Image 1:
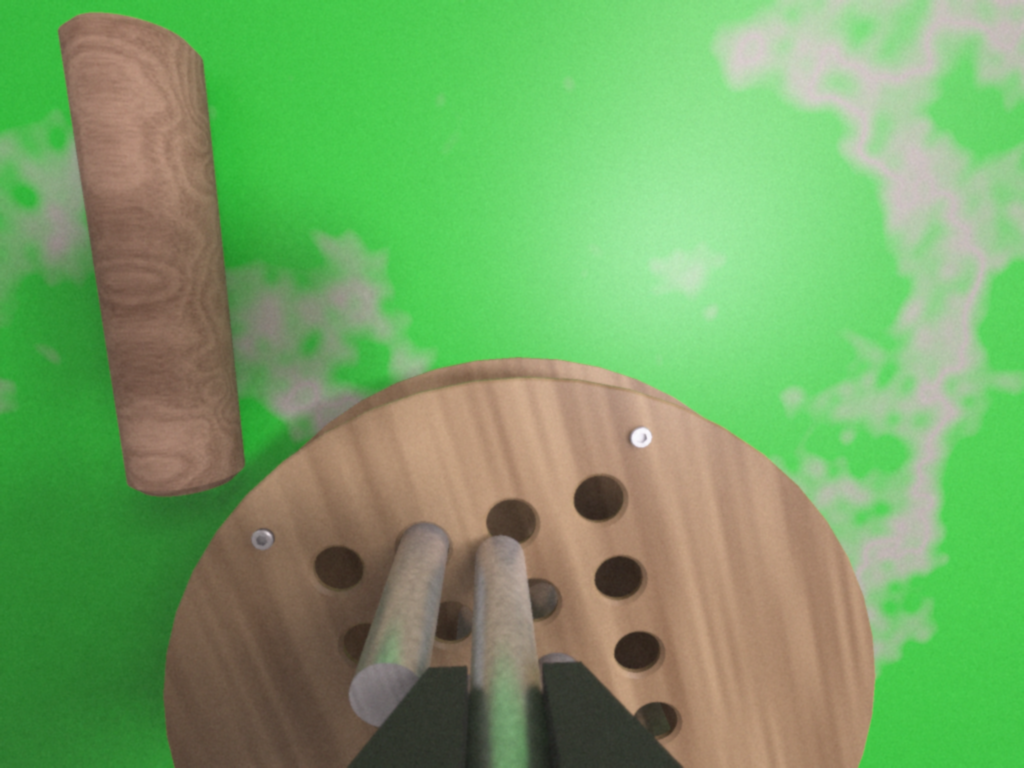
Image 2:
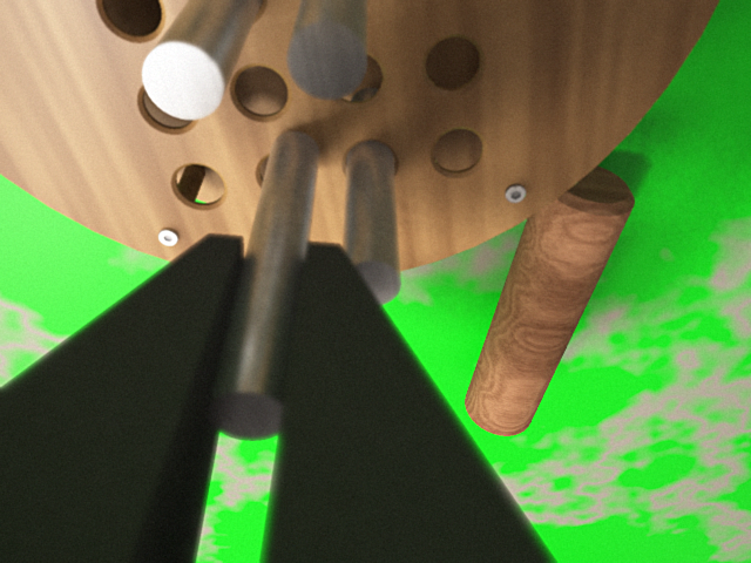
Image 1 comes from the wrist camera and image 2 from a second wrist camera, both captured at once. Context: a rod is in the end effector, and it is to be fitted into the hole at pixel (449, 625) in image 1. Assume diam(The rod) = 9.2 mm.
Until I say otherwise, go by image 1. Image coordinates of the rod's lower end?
[499, 558]
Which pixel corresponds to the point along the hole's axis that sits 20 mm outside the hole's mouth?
[440, 708]
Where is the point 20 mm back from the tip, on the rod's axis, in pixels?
[502, 628]
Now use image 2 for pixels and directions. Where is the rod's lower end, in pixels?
[295, 153]
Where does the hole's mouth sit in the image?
[355, 80]
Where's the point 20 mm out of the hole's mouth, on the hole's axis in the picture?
[353, 133]
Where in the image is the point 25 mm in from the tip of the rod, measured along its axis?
[281, 231]
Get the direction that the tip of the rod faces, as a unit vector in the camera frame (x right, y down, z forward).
[-0.01, -0.65, 0.76]
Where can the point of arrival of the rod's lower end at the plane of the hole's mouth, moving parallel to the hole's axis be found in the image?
[296, 150]
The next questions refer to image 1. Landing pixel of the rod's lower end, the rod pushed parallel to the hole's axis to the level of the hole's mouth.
[499, 554]
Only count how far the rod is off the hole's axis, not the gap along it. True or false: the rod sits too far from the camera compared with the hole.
False
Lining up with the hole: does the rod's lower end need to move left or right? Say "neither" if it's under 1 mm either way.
Left
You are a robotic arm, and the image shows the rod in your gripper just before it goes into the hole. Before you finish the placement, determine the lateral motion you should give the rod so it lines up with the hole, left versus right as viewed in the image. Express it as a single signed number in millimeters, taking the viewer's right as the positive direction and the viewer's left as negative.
-9.1 mm
